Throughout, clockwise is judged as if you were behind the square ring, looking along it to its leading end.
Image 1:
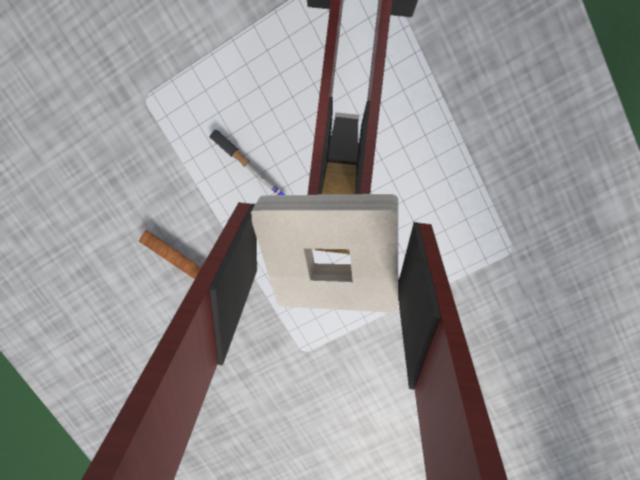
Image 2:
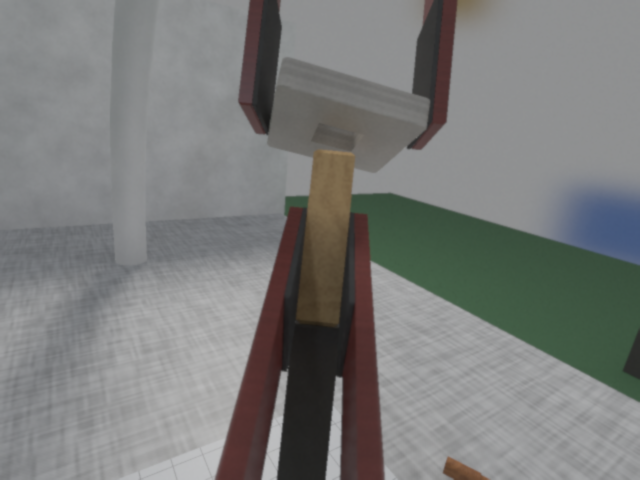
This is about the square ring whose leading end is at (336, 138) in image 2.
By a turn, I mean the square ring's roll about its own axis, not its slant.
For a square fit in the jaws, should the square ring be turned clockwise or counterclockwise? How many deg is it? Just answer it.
11° clockwise
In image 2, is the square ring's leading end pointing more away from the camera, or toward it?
toward
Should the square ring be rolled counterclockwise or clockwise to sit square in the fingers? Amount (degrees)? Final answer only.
11° clockwise
